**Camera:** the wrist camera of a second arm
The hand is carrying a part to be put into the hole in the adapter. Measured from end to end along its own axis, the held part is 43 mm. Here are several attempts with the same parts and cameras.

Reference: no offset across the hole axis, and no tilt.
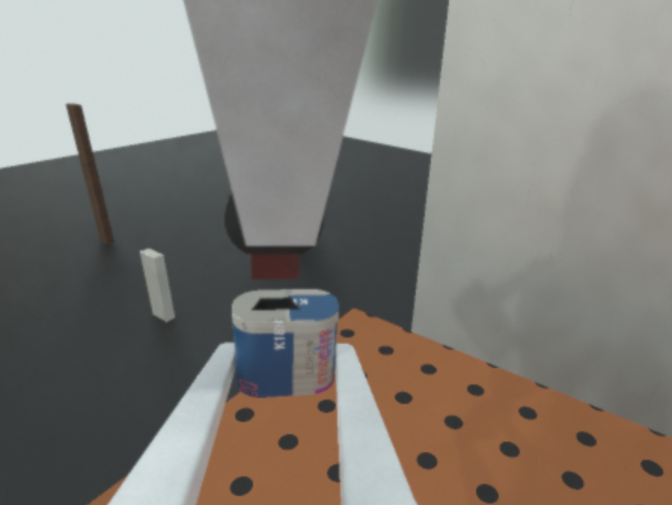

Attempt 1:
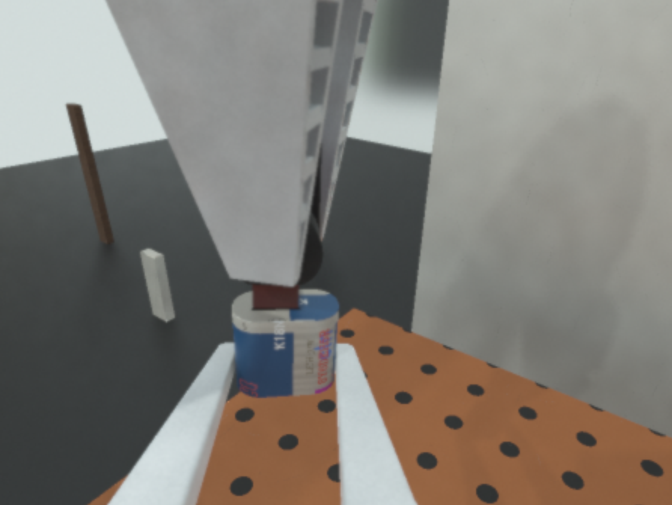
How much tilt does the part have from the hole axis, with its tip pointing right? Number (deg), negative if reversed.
-1
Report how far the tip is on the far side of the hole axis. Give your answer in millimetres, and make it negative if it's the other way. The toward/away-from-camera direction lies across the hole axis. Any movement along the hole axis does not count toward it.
0
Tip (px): (275, 302)
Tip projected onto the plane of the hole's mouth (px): (275, 303)

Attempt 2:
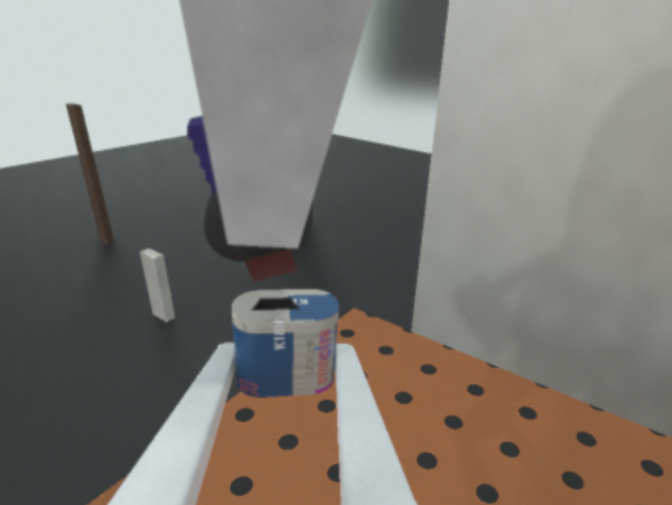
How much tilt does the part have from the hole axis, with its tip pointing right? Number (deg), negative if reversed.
16
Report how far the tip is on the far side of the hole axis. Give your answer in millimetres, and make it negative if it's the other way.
2
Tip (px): (275, 271)
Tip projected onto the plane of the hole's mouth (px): (275, 299)

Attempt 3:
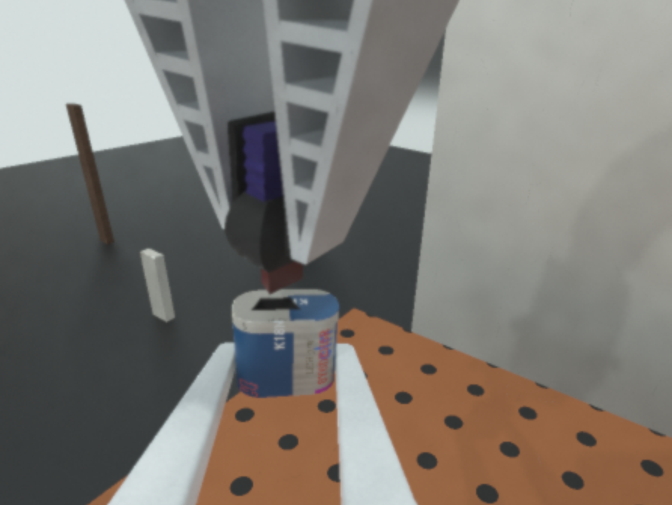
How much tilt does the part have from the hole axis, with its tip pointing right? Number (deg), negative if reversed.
0
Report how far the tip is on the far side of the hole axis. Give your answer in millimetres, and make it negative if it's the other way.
2
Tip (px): (279, 282)
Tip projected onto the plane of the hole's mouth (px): (279, 299)

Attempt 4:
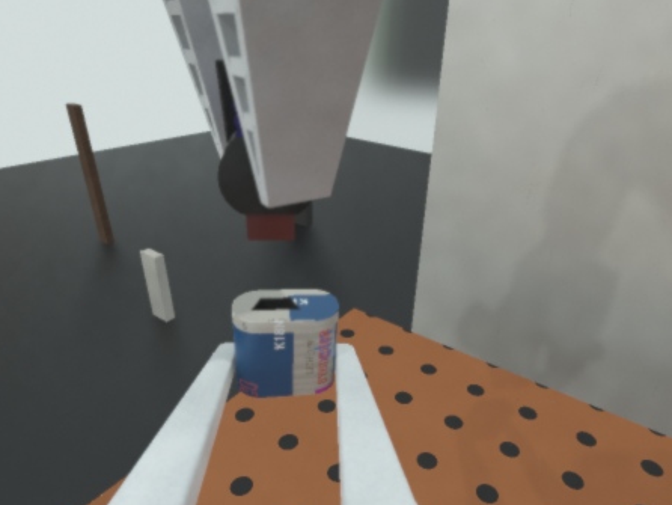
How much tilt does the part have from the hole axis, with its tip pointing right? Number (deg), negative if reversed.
1
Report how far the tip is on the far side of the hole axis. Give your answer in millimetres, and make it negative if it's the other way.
6
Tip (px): (271, 236)
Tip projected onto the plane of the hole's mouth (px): (272, 293)

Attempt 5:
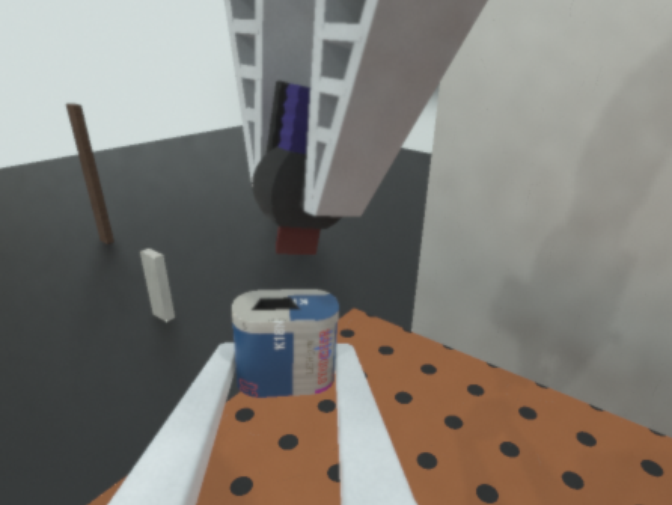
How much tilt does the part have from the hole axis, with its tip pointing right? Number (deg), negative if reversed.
-9
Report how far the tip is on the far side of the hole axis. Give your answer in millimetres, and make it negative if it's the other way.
7
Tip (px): (292, 251)
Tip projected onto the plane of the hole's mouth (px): (291, 290)
